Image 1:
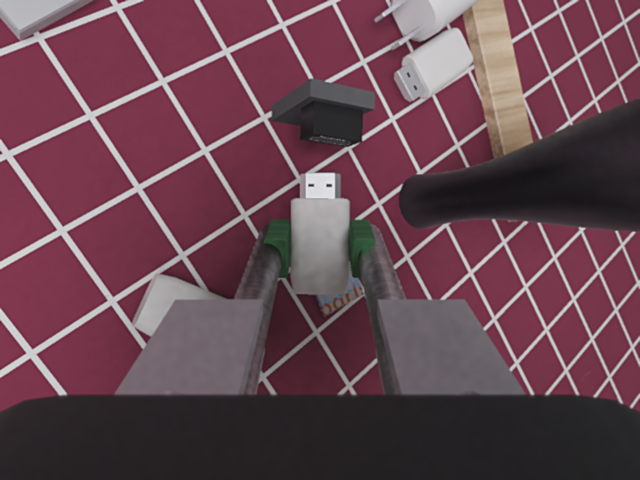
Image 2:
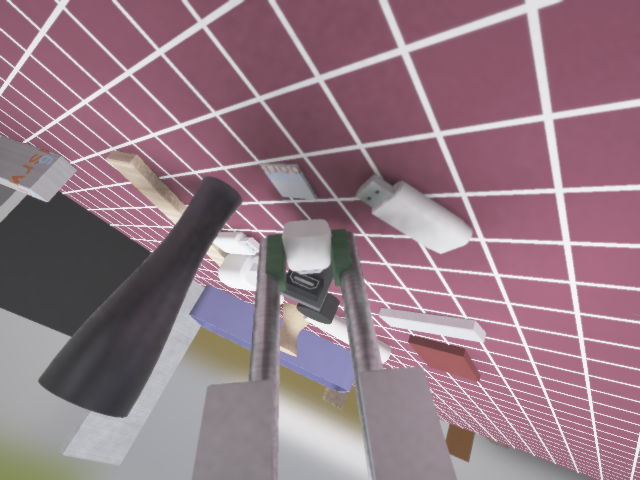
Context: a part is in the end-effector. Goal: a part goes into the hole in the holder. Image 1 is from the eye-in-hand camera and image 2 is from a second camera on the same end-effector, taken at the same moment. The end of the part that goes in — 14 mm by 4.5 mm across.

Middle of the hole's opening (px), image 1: (331,140)
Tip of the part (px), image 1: (320,173)
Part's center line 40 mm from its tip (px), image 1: (319,288)
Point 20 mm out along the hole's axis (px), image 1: (329,197)
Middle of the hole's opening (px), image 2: (303,280)
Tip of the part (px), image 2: (309,269)
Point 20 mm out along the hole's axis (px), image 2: (302,266)
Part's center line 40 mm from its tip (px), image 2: (306,230)
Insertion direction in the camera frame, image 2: [-0.01, 0.45, 0.89]
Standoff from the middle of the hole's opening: 11.5 mm
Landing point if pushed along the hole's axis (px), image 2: (310,277)
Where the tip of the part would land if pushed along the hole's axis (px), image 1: (321,141)
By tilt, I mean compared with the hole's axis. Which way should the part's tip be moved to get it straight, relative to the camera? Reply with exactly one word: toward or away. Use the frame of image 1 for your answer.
away
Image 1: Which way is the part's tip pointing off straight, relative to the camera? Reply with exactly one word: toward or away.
toward
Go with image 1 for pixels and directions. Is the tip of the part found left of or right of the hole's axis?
Left
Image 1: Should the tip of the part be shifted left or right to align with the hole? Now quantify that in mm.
Right, 3.5 mm
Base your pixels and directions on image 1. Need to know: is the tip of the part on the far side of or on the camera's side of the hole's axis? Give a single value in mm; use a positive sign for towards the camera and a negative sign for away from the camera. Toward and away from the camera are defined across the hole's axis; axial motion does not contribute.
-1.6
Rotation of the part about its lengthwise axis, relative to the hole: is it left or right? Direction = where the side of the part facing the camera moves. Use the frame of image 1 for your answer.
Left
